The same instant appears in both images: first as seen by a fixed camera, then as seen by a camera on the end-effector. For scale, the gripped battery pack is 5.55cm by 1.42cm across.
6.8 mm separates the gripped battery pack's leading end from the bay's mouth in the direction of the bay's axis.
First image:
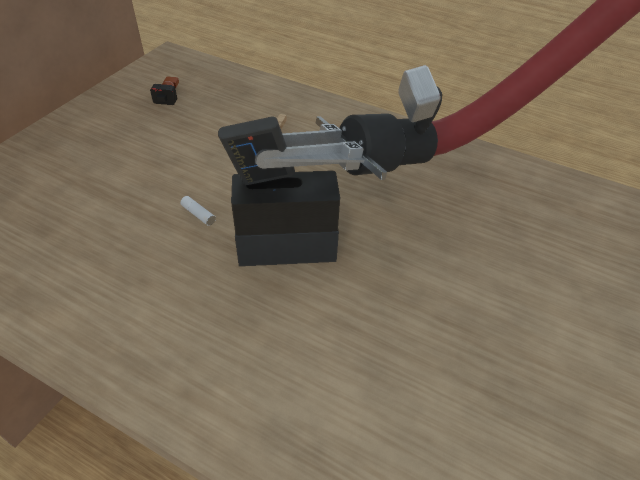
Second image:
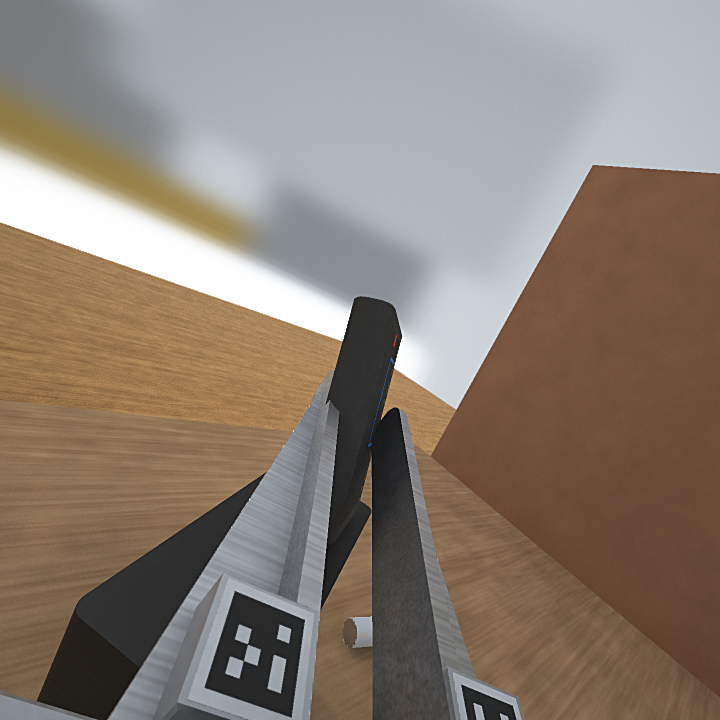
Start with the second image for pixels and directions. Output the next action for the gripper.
Tilt the gripped battery pack's top 13 deg to the right and 14 deg nearer to the camera, pivoting on its leading end. Move the gripped battery pack 4.6 mm to the left and 4.8 mm nearer to the camera. Then slide it straight in.

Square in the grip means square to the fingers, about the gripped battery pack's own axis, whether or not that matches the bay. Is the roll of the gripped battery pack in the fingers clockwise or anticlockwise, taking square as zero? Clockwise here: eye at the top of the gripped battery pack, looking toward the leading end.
clockwise
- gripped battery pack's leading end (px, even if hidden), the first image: (268,175)
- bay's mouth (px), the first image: (274,182)
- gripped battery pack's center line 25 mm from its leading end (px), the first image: (262,161)
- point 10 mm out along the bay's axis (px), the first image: (273,175)
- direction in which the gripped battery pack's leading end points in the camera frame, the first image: [0.16, 0.46, 0.88]
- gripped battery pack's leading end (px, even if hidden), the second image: (329,518)
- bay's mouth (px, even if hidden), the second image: (306,534)
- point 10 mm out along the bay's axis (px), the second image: (318,511)
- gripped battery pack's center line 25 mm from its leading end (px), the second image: (346,451)
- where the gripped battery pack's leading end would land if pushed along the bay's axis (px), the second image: (321,533)
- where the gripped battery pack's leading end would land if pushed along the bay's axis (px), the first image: (268,180)

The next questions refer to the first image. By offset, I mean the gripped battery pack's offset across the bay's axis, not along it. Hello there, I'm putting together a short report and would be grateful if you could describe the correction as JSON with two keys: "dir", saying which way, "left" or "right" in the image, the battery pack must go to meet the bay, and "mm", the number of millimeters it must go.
{"dir": "right", "mm": 5.2}
